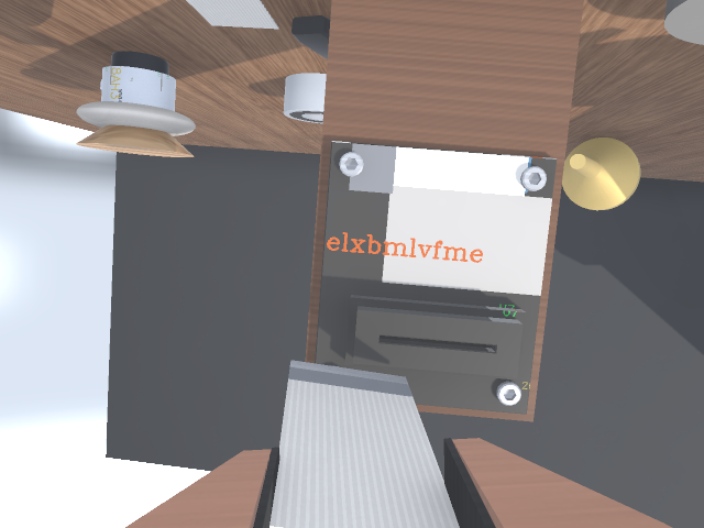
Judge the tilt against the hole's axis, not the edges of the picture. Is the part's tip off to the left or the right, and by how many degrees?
The left, 4°
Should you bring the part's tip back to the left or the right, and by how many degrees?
The right, 4°
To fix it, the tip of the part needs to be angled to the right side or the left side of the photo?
It needs to be angled to the right side.
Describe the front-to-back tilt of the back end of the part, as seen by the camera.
Leaning away from the camera
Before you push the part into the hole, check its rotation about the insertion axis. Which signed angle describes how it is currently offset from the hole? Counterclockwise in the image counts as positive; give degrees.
-6°
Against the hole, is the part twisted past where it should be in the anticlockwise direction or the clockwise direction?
clockwise
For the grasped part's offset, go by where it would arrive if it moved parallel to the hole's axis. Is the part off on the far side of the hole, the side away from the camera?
Yes
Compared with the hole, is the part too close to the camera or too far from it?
Too far
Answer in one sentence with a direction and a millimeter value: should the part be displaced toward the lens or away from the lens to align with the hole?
It should be displaced 1.5 mm toward the lens.
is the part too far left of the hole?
yes
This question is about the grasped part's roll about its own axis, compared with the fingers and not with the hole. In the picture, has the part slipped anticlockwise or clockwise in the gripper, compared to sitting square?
clockwise
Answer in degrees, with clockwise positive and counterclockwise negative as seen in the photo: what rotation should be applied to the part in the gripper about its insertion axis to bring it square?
-12°
